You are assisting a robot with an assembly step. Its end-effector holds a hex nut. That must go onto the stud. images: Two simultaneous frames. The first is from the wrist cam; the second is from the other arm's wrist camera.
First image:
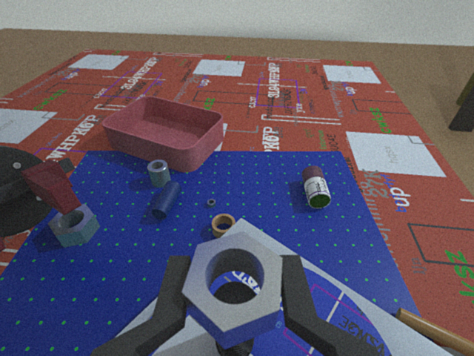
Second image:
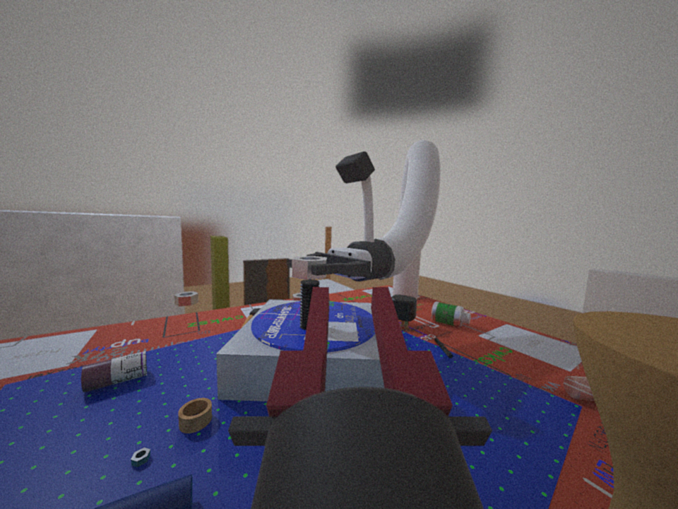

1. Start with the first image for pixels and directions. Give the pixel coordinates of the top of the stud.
[234, 303]
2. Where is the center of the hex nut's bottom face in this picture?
[234, 295]
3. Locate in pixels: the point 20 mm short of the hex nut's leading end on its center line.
[234, 274]
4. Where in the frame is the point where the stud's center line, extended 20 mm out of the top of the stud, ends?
[234, 283]
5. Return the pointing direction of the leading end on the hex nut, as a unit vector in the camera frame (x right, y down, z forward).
[-0.01, 0.74, 0.67]
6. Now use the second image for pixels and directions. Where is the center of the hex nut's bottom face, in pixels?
[309, 275]
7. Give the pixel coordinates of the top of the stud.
[310, 281]
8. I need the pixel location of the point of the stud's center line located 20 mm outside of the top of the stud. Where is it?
[310, 264]
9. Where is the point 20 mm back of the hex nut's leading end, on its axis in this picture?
[310, 258]
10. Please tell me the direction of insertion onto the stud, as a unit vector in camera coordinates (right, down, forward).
[-0.03, 0.99, 0.12]
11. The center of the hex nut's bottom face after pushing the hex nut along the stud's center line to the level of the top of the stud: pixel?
[309, 281]
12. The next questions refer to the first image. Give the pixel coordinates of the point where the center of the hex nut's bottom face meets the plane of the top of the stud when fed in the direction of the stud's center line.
[234, 302]
